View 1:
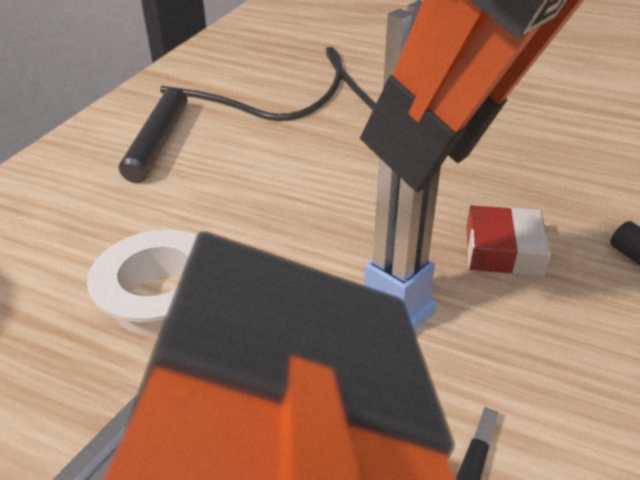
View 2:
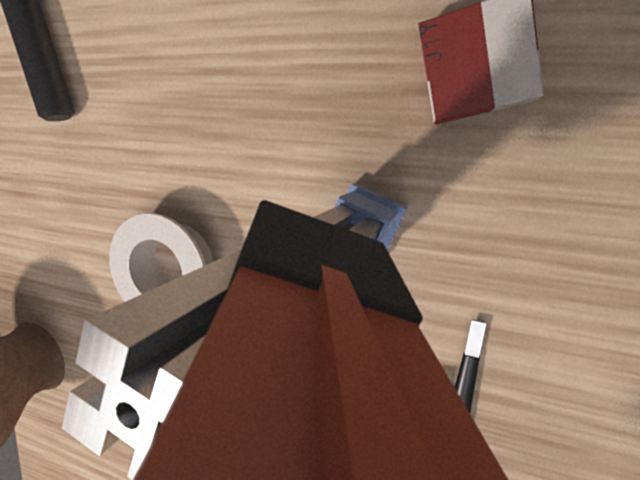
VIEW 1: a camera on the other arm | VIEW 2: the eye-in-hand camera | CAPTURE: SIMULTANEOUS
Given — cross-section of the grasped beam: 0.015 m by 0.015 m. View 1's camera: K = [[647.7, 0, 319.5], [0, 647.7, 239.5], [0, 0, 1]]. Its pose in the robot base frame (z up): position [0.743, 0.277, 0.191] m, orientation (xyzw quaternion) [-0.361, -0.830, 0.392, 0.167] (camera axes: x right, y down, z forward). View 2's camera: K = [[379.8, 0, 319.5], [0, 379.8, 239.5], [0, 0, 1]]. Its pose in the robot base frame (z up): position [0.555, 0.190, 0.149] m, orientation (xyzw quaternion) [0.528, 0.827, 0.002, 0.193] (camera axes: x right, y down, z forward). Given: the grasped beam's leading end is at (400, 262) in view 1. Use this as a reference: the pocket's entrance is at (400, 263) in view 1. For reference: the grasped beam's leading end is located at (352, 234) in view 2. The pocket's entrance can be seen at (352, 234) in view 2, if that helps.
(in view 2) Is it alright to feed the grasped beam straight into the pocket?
Yes. It's lined up and straight, so slide it straight in.

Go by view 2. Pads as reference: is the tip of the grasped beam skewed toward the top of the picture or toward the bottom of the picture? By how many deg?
0 degrees
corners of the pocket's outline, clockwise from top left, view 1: (370, 264), (396, 244), (430, 262), (404, 284)
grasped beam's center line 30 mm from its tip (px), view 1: (406, 197)
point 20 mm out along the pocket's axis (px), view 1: (404, 221)
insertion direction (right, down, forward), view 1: [0.01, 0.77, 0.64]
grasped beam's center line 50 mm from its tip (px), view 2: (295, 280)
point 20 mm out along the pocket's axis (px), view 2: (335, 248)
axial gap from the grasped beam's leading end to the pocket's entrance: 0.5 mm
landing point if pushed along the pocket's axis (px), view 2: (352, 234)
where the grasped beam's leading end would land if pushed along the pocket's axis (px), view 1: (400, 263)
